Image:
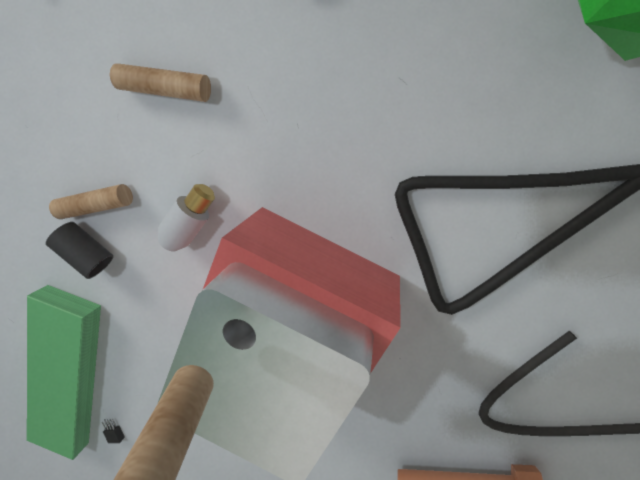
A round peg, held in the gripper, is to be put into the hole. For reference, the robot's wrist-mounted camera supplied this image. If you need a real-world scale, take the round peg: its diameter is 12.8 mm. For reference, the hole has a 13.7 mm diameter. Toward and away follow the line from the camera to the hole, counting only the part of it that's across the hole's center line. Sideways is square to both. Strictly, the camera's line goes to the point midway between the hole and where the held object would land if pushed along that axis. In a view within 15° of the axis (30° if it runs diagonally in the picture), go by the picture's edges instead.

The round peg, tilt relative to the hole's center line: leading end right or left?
left
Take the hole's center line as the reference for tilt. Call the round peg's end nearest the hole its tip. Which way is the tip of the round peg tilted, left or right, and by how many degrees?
Left, 8 degrees
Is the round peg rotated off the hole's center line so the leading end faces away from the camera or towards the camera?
away
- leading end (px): x=193, y=382
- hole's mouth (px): x=239, y=334
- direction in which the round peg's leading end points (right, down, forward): [0.01, -0.31, 0.95]
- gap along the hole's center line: 29 mm
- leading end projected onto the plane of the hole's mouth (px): x=230, y=332
